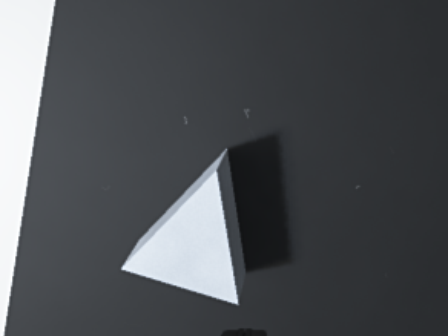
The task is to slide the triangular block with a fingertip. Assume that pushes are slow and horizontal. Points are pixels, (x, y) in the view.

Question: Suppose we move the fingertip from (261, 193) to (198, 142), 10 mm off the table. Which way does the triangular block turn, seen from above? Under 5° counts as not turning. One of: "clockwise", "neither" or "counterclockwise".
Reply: counterclockwise

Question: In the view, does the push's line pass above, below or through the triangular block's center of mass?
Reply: Above it

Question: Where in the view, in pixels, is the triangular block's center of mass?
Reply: (198, 236)

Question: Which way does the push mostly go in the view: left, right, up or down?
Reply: left
